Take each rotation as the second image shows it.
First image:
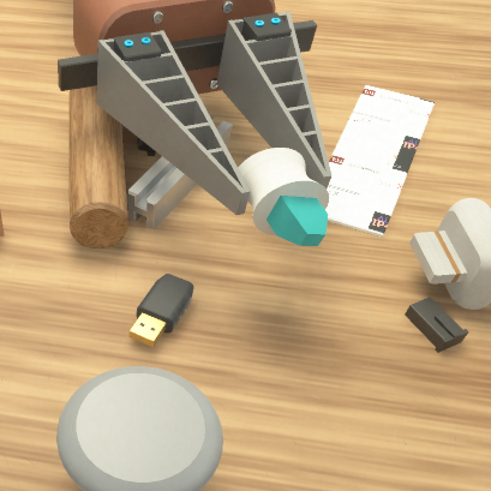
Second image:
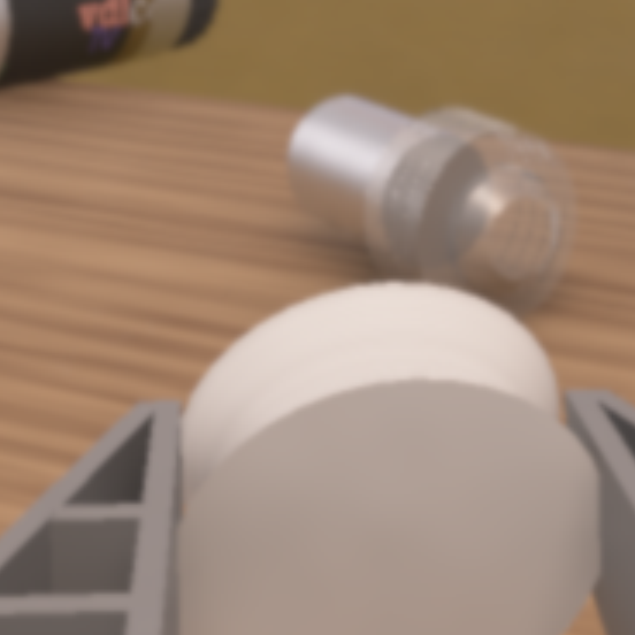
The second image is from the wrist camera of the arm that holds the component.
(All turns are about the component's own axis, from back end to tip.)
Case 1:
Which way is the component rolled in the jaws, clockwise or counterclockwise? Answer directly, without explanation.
Counterclockwise
